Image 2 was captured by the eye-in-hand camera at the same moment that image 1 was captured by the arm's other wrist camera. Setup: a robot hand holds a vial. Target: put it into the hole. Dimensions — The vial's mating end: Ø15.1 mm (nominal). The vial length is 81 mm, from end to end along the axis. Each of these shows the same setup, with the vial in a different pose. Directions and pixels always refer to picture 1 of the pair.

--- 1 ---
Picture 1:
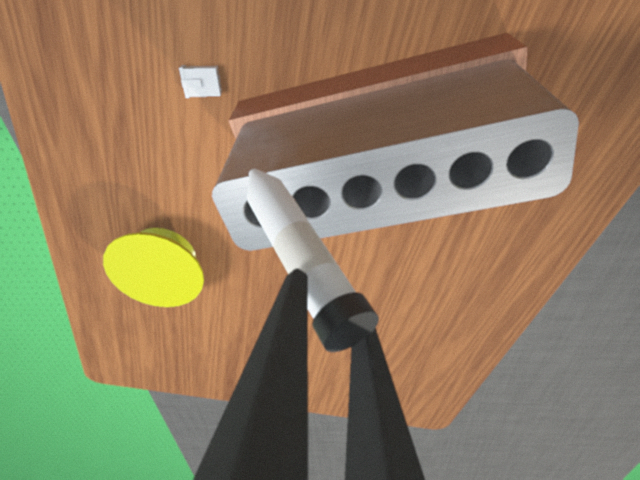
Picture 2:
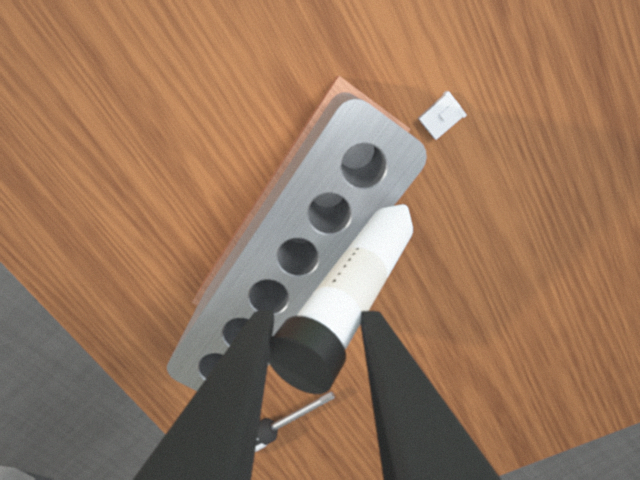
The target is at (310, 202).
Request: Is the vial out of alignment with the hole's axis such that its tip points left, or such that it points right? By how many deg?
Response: Left, 30°
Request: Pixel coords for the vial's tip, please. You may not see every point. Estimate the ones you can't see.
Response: (253, 172)
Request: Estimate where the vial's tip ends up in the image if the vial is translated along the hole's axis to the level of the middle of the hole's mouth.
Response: (254, 169)
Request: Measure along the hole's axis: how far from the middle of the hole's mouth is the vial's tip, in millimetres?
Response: 3.0 mm

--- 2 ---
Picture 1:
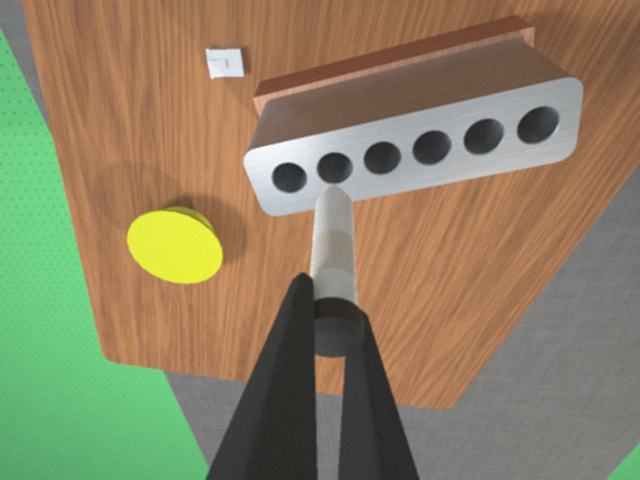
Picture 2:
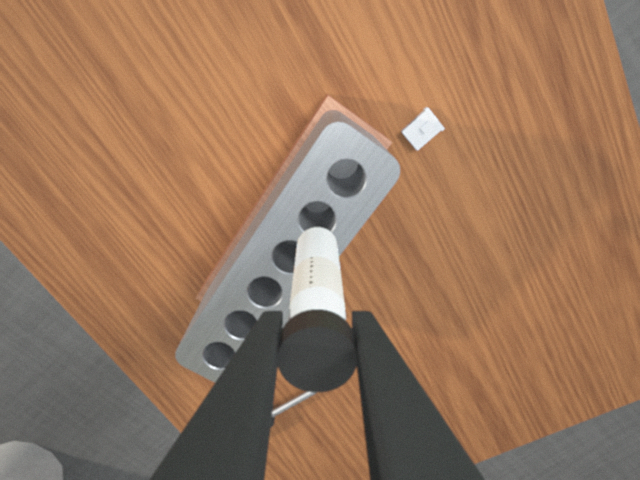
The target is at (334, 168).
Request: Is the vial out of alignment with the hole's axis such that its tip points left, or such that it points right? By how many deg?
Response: 0°
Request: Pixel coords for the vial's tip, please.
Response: (334, 188)
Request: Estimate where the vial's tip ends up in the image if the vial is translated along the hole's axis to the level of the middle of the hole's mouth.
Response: (334, 168)
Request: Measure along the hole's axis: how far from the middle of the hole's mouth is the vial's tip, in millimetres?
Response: 17.1 mm

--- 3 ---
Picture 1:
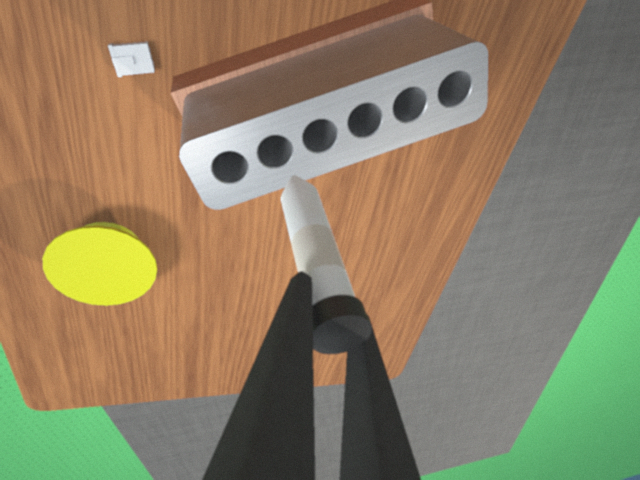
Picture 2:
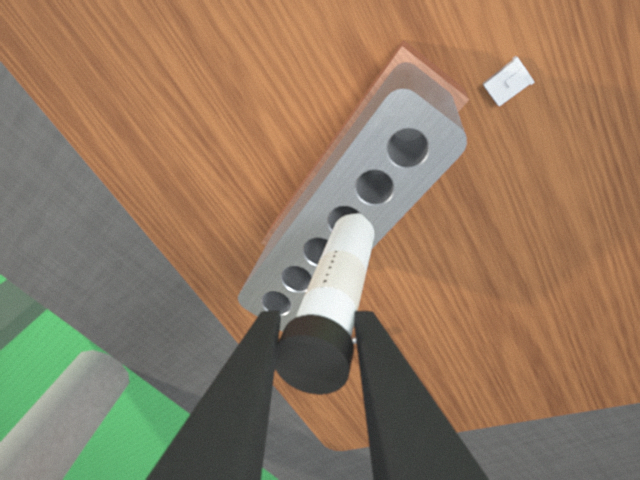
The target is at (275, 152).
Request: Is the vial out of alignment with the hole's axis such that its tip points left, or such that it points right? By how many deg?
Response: Right, 2°
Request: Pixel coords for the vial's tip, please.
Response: (294, 178)
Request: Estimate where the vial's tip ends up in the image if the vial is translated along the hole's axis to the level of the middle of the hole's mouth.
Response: (285, 153)
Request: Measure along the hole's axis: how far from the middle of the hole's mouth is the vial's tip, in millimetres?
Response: 24.5 mm

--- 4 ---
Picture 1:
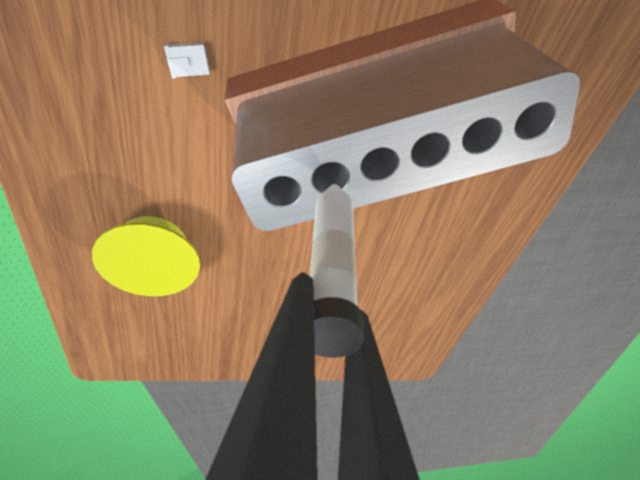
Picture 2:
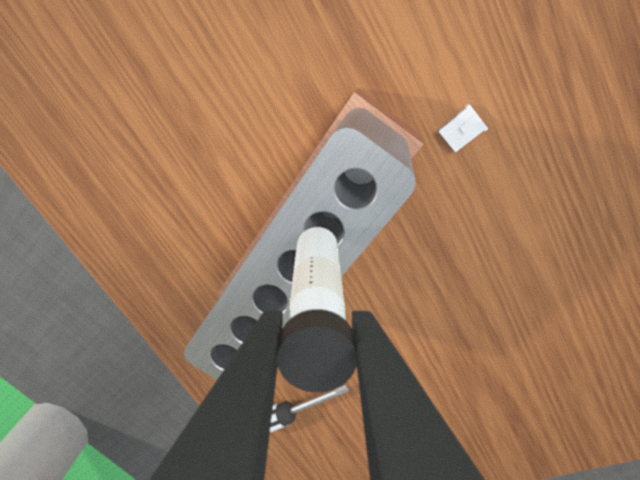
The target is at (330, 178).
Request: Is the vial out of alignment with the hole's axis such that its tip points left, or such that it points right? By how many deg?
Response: Right, 7°
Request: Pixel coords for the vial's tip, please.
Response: (334, 188)
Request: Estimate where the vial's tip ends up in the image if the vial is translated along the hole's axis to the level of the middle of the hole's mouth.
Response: (333, 182)
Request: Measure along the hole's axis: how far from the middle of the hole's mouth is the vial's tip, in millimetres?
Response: 4.7 mm

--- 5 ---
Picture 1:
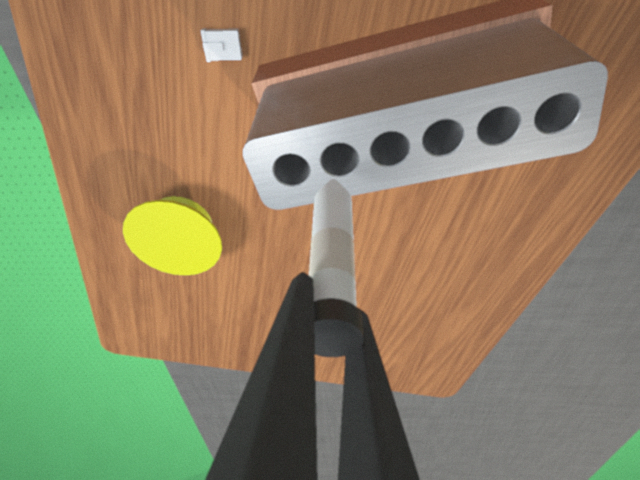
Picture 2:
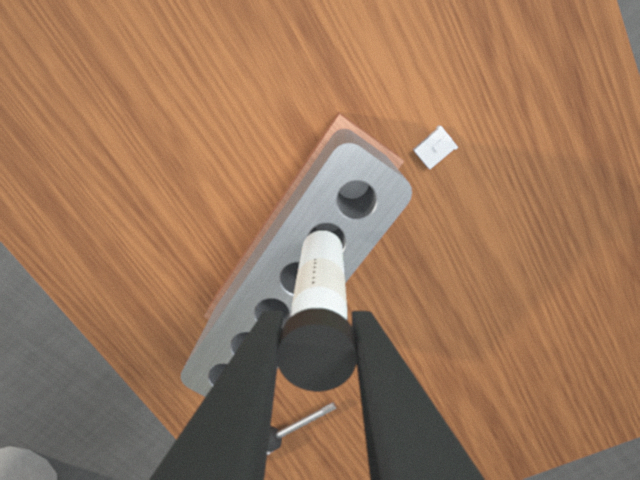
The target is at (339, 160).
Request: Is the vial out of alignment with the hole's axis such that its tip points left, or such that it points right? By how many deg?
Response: 0°
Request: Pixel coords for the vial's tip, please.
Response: (333, 182)
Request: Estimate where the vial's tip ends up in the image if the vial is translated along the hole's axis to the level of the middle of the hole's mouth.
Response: (333, 170)
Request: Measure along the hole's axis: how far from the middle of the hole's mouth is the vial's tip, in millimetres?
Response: 10.1 mm

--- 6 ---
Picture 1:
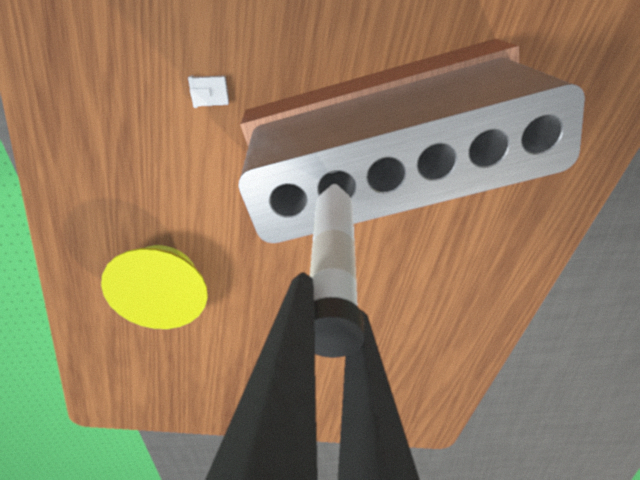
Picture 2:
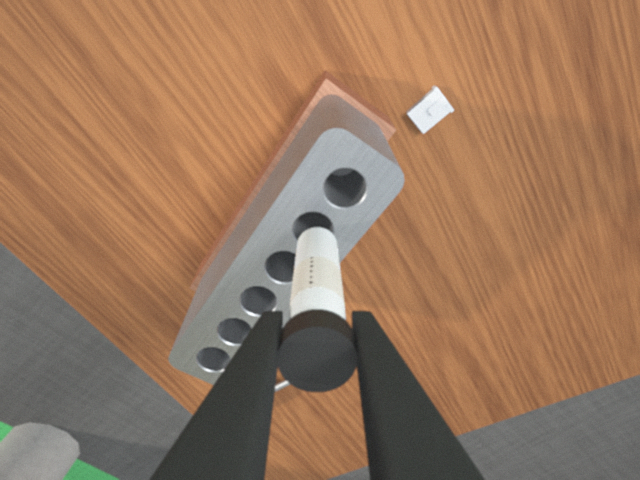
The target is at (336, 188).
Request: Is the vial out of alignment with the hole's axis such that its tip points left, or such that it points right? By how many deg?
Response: Right, 6°
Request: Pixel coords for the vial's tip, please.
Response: (334, 188)
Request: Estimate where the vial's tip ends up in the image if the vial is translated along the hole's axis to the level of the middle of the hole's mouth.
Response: (334, 185)
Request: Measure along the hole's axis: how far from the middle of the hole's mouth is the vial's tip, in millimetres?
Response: 2.2 mm
